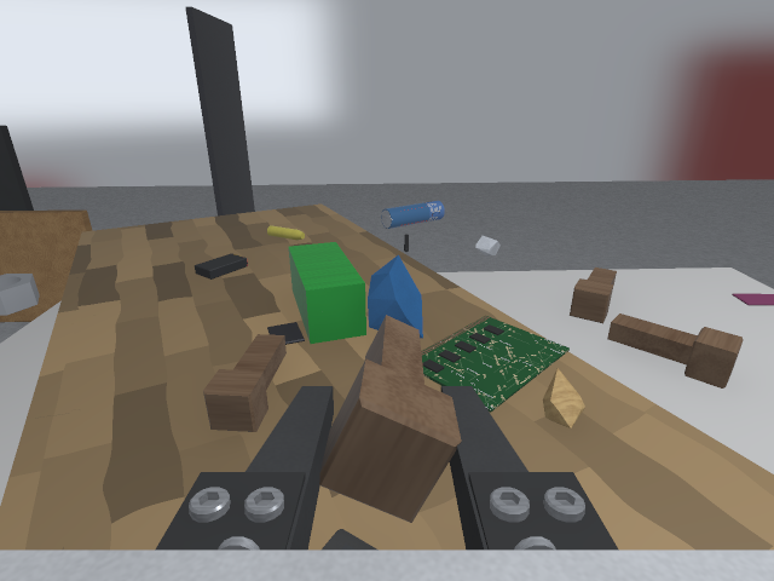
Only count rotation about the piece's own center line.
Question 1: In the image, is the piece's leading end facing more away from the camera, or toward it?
Away
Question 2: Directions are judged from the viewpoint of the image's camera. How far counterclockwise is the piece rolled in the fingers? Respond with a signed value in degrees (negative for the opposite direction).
-25
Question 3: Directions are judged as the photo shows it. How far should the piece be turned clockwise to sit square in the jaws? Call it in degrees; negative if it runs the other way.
-25
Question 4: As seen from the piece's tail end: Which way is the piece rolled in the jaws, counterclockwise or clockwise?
Clockwise
